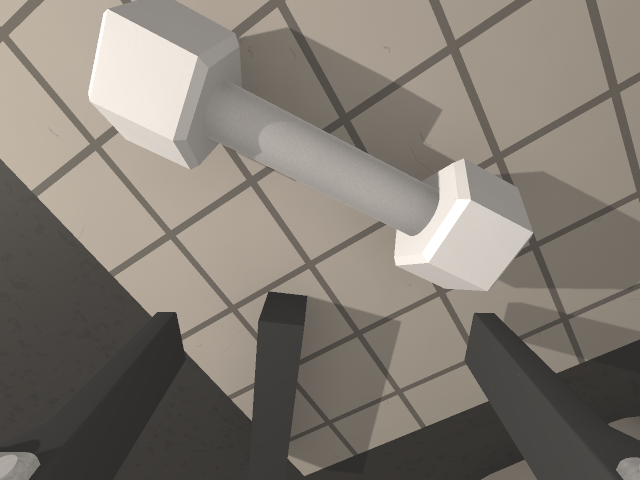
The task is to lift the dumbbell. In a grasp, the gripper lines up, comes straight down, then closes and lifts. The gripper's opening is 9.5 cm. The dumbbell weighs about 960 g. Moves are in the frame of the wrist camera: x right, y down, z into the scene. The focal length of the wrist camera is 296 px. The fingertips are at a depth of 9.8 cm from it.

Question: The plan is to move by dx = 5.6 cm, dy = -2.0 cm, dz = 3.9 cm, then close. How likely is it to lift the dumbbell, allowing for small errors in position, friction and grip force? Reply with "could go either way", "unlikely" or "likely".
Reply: unlikely

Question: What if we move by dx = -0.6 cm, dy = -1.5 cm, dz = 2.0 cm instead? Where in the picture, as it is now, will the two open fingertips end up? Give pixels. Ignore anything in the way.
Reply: (190, 282) and (428, 282)

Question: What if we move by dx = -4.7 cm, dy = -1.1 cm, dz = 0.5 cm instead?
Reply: (54, 300) and (325, 300)

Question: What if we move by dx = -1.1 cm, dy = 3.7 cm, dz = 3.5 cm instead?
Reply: (194, 394) and (405, 395)

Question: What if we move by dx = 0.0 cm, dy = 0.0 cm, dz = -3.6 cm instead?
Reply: (101, 393) and (556, 395)
